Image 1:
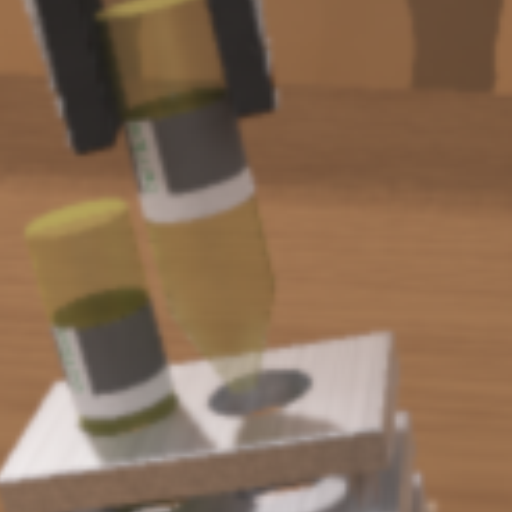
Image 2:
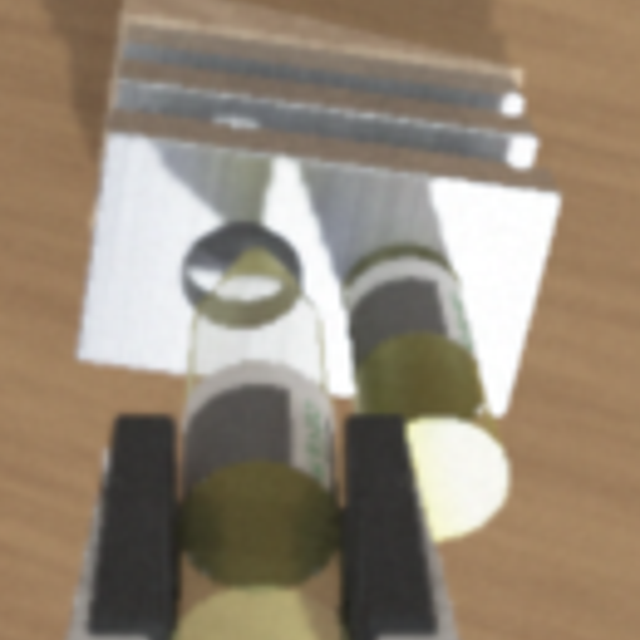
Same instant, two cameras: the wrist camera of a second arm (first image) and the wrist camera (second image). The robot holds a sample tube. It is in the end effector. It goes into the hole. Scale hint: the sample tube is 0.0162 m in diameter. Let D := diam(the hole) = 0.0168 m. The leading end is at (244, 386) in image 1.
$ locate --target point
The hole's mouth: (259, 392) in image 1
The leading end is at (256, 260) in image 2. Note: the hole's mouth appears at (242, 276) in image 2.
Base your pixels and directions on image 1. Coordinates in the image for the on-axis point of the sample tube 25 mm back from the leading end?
(206, 231)
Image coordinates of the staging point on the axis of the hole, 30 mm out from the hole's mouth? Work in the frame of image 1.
(215, 209)
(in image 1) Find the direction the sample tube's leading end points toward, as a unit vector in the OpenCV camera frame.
[0.21, 0.93, 0.30]
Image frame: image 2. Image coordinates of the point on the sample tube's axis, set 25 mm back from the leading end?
(257, 393)
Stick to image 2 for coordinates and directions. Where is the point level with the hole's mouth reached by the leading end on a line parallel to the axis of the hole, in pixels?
(256, 245)
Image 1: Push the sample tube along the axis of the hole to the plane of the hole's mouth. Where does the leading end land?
(249, 407)
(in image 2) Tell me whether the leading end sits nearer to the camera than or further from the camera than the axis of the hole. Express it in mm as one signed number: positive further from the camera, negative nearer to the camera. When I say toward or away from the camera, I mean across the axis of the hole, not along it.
-4.8
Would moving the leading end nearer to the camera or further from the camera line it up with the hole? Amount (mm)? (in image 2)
4.8 mm further
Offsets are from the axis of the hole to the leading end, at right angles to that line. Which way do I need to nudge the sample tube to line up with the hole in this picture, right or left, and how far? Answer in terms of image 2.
Left, 1.8 mm
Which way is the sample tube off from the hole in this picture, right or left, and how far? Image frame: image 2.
Right, 1.8 mm
